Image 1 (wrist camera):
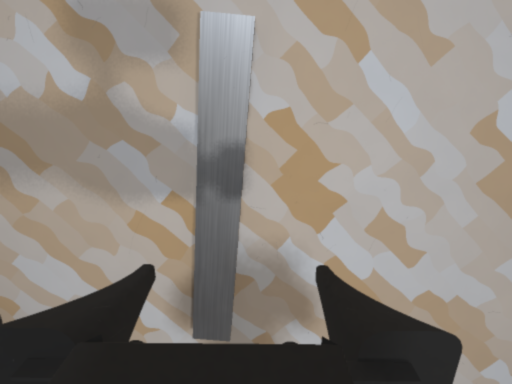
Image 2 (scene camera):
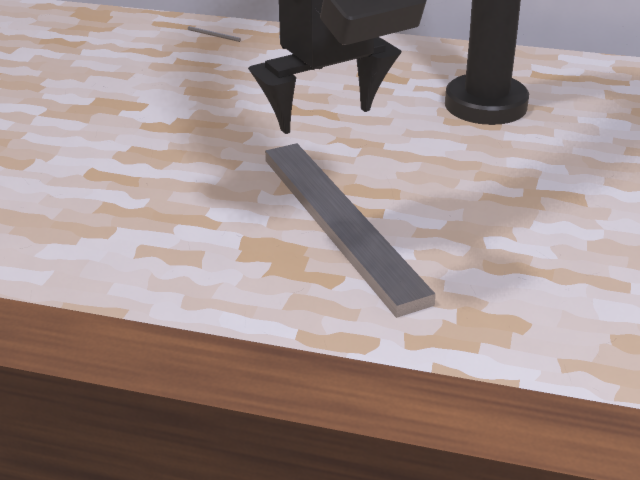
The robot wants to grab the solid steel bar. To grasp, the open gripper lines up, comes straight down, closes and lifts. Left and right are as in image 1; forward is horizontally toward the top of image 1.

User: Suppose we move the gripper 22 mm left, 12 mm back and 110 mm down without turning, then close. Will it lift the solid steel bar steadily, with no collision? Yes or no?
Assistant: Yes

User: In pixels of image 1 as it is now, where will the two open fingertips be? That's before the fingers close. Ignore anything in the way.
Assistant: (175, 204) and (261, 205)

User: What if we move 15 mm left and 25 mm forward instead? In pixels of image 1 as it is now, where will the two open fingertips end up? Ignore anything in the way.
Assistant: (112, 219) and (283, 220)

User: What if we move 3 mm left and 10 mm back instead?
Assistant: (150, 291) and (306, 292)
